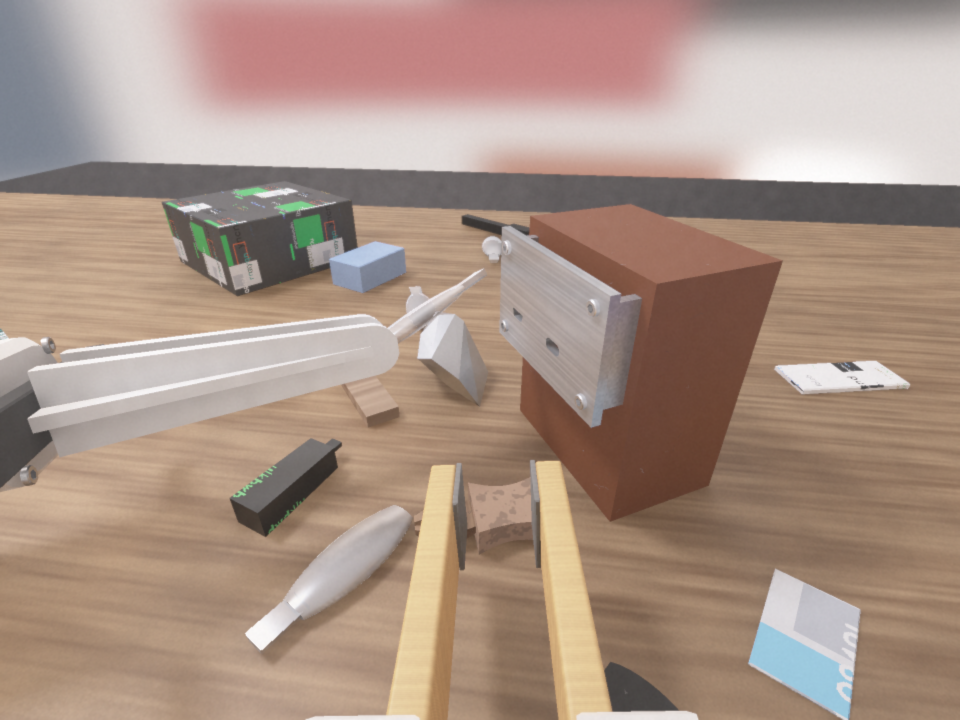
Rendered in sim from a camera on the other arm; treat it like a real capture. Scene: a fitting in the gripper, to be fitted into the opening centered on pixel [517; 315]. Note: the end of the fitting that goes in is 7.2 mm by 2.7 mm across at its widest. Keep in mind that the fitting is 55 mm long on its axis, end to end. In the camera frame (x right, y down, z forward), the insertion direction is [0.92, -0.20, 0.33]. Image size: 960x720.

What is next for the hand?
Tilt the fitting's back end 23 degrees toward the top of the picture and 11 degrees to the far side, pivoting on its tip. Roll it 28 degrees clockwise, as seen from its back end. Shift the fitting 16.9 mm toward the bottom of the picture and 15.9 mm to the near side. Then guide it straight in.
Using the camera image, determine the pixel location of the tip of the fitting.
(482,273)
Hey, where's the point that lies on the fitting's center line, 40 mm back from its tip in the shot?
(398,332)
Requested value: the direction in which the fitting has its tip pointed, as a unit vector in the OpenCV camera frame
[0.71, -0.57, 0.41]
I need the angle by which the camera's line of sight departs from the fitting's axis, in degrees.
60 degrees
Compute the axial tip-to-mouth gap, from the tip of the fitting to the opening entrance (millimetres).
4.3 mm
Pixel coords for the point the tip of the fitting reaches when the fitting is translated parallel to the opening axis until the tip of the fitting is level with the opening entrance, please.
(492,271)
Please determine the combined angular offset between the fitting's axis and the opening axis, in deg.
25 degrees
